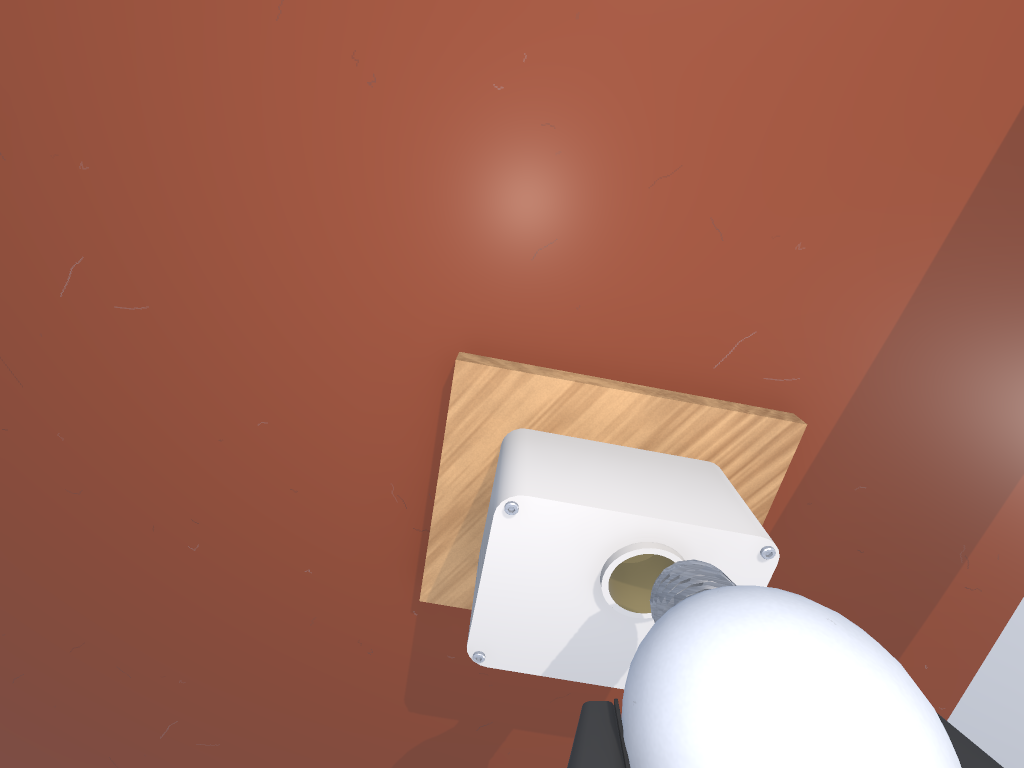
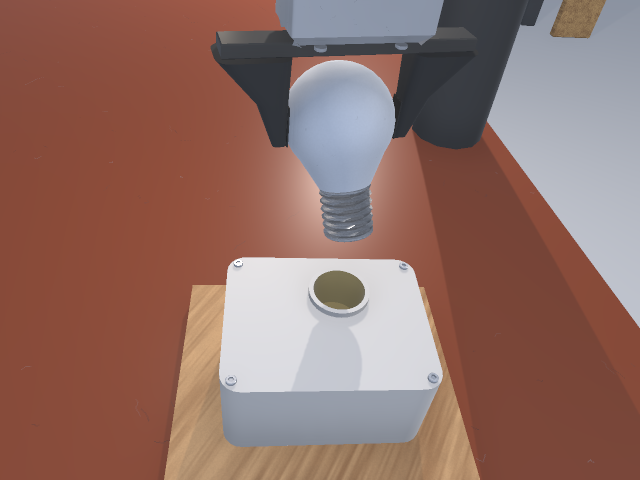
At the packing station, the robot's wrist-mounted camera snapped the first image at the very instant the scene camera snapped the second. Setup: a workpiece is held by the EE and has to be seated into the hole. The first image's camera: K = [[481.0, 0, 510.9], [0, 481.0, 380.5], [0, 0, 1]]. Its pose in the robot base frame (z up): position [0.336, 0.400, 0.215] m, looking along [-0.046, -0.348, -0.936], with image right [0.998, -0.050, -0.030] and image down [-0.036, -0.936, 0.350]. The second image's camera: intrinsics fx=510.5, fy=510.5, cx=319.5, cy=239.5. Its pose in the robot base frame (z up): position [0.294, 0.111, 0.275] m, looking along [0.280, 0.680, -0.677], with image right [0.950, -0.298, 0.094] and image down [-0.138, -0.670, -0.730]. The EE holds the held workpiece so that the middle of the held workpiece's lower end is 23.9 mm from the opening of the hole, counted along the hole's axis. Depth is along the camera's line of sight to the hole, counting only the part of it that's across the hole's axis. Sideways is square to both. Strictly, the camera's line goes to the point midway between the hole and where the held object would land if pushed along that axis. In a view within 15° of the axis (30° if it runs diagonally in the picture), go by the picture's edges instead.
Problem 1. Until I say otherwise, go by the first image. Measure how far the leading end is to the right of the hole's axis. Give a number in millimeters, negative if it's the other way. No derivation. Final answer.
12.3
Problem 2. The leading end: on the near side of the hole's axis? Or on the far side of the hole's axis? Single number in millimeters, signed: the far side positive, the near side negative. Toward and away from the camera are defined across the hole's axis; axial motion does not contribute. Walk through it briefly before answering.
The first image: leading end at (693,601), hole at (646,584)
The second image: leading end at (348,232), hole at (339,289)
Let g be the gap along the axis, d the offset away from the first image's camera, and s the offset to the right in the first image
s ≈ 12.3 mm
In the first image it looks 7.4 mm out along the axis: 0.7 g + 0.71 d - 0.03 s = 7.4
In the second image it looks 29.2 mm out along the axis: 0.67 g - 0.52 d + 0.53 s = 29.2
Solving: g = 24.0 mm, d = -12.7 mm
Answer: -12.7
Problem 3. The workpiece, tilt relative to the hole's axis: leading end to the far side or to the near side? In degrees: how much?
far side, 22°
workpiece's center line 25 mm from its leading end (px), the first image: (718,646)
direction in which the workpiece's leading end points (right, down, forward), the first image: [0.13, 0.01, 0.99]
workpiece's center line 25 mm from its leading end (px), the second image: (344,185)
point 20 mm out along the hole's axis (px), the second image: (344,262)
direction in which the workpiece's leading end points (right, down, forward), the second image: [0.10, 0.91, 0.40]
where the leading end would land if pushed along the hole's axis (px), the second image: (342,265)
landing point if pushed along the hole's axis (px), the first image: (670,547)
